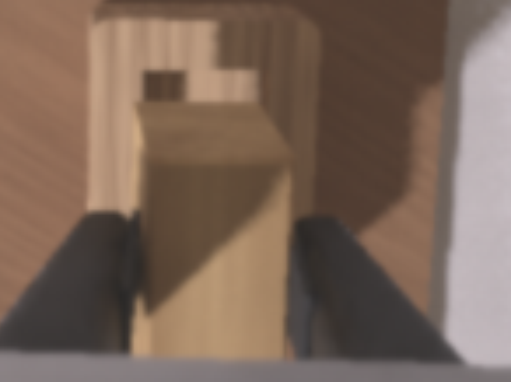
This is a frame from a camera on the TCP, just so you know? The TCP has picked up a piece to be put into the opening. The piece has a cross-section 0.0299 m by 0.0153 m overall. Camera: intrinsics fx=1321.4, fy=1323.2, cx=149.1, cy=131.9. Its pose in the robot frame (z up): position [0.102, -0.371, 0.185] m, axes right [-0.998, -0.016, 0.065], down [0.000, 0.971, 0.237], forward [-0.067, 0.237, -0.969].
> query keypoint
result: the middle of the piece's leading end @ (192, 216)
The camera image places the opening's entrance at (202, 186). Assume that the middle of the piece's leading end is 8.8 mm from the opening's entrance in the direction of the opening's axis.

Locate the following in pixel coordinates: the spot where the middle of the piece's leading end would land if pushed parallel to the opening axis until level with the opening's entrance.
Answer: (185, 196)
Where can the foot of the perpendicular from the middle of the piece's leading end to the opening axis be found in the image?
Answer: (210, 205)
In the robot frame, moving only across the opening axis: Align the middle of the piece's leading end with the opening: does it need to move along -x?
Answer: Yes
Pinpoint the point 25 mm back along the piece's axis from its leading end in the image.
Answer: (214, 285)
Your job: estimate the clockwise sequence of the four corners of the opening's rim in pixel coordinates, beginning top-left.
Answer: (142, 70), (269, 70), (260, 296), (138, 297)
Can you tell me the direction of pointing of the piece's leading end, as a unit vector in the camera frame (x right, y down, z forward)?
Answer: [-0.07, -0.23, 0.97]
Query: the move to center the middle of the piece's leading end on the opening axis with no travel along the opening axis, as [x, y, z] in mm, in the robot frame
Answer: [-2.3, -1.4, 0.0]
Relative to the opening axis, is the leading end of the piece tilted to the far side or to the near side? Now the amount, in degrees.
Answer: 0°
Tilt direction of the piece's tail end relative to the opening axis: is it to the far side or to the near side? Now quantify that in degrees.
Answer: 0°
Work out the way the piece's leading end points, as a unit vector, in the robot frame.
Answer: [0.00, 0.00, -1.00]
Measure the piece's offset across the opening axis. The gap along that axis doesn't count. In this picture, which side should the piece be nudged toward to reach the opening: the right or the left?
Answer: It should be nudged toward the right.
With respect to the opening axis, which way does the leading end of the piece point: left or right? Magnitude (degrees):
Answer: 0°
